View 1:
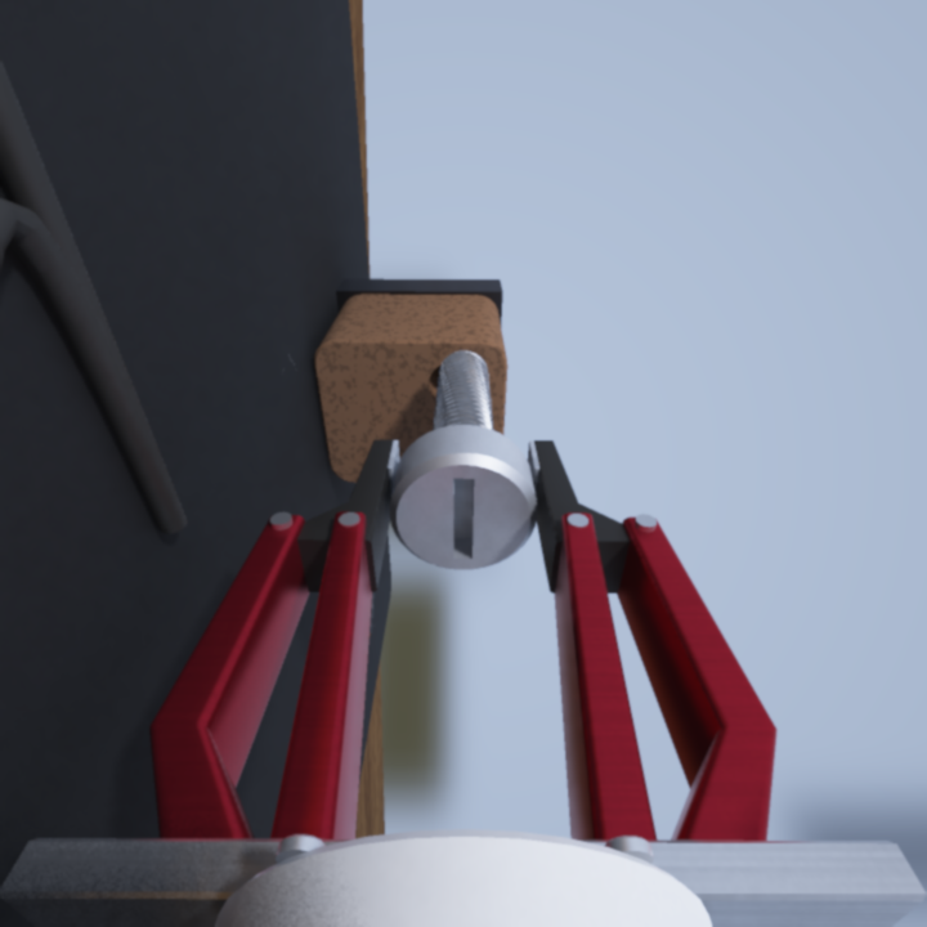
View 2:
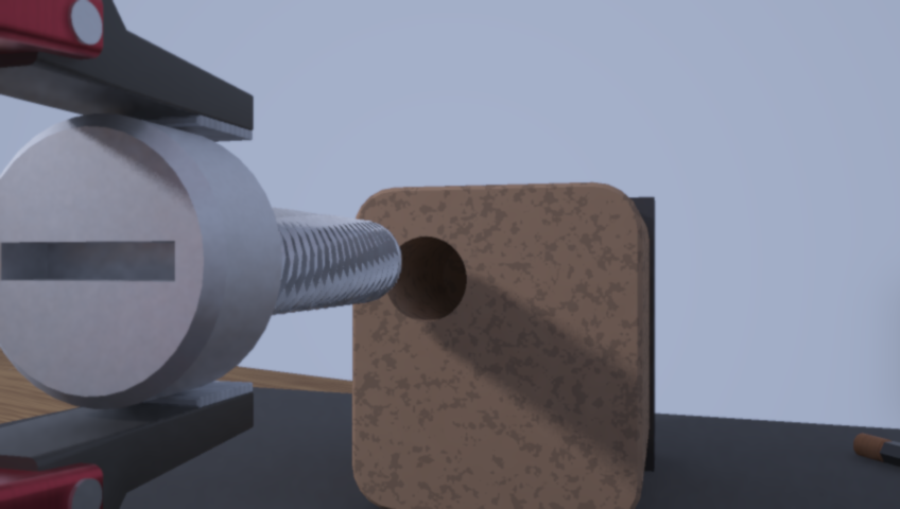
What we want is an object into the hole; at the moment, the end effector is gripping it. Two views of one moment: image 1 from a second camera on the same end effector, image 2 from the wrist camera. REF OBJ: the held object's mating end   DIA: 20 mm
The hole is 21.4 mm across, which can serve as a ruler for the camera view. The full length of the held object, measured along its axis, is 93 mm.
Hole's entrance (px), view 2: (425, 279)
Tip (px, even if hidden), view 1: (463, 373)
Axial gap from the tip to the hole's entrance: 12.6 mm
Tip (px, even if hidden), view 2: (364, 261)
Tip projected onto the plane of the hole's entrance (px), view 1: (463, 360)
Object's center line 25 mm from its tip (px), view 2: (319, 261)
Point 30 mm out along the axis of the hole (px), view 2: (384, 281)

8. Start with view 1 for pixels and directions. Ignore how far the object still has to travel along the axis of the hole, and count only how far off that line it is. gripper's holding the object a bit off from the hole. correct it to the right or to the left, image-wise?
to the left

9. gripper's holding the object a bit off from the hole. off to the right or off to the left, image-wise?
to the right
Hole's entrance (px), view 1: (453, 385)
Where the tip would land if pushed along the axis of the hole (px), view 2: (382, 261)
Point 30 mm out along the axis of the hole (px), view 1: (452, 418)
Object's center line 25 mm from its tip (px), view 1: (463, 400)

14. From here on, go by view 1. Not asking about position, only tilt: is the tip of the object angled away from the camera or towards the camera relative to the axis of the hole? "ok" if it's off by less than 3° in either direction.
ok
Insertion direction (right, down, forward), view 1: [-0.01, -0.55, 0.83]

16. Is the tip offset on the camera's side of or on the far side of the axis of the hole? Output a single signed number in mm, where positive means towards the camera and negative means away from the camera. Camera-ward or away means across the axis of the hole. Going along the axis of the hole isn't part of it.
11.3

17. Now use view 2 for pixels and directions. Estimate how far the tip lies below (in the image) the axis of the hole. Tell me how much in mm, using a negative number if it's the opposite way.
-4.6

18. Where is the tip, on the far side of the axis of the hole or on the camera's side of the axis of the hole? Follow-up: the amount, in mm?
11.2 mm to the far side

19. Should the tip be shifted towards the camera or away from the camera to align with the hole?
Towards
